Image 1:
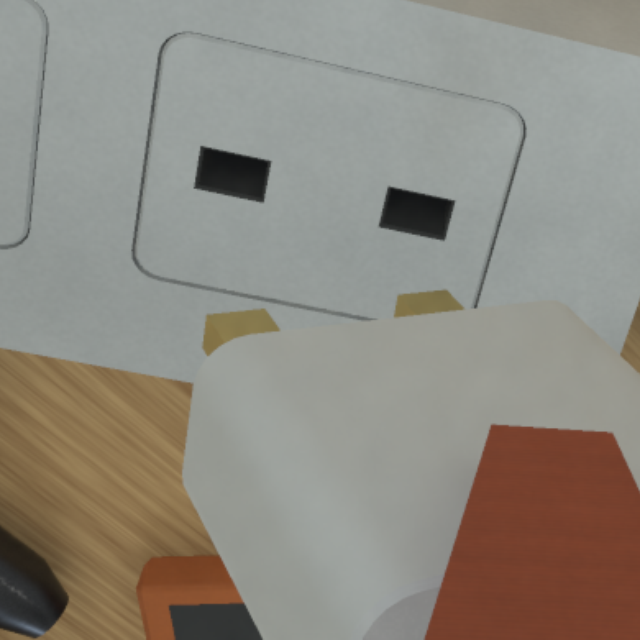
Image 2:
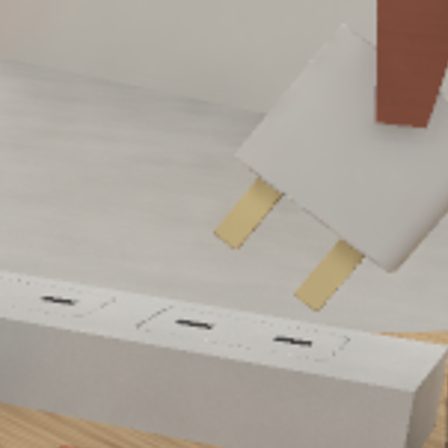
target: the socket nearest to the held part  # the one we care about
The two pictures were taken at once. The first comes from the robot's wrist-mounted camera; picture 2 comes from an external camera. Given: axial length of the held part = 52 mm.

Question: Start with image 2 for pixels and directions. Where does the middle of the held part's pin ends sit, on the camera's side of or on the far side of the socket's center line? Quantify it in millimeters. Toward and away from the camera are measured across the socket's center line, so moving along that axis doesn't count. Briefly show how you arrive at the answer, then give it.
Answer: Image 2: tip at [264, 272], socket at [243, 332]
Image 1: tip at [329, 314], socket at [325, 194]
Let g be the gap along the axis, d the offset away from image 2's camera, and s the offset to the right in image 2
s ≈ 2.5 mm
In image 2 it looks 13.9 mm out along the axis: 0.98 g + 0.18 d = 13.9
In image 1 it looks 12.8 mm out along the axis: 0.52 g - 0.83 d - 0.2 s = 12.8
Solving: g = 15.4 mm, d = -6.4 mm
Answer: Camera's side, 6.4 mm
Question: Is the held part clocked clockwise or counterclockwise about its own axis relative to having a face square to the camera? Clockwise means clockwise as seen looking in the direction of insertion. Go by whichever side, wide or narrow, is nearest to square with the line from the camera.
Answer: Clockwise
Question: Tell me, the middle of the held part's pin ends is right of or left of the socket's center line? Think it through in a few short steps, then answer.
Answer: Tip at [264, 272], socket at [243, 332]
Gap along the axis ≈ 15.4 mm
Pushed straight in, it lands at [254, 339]
Its miss has a component of 11.6 px right
Scale that way ≈ 4.66 px/mm
Offset = 11.6 / 4.66 = 2.5 mm
Answer: Right
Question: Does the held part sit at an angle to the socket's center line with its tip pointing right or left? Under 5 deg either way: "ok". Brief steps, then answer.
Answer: Tip at [264, 272]
30 mm back along its center line: [355, 164]
If it were straight, that would be at [285, 138]
The difference has a component of 73.3 px right
At about 4.86 px/mm, that's 73.3 / 4.86 = 15.1 mm
Its rear end leans asin(15.1 / 30) = 30° that way, so its tip points left
Answer: Left
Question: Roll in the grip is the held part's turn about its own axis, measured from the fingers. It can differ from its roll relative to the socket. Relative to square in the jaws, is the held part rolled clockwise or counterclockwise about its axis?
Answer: Clockwise
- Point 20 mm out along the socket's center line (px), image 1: [299, 289]
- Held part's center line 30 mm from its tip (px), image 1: [454, 473]
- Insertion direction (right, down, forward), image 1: [-0.05, -0.47, 0.88]
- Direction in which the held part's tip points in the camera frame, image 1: [-0.55, -0.40, 0.73]
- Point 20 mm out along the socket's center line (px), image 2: [256, 246]
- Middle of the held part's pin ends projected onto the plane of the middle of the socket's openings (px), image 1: [346, 241]
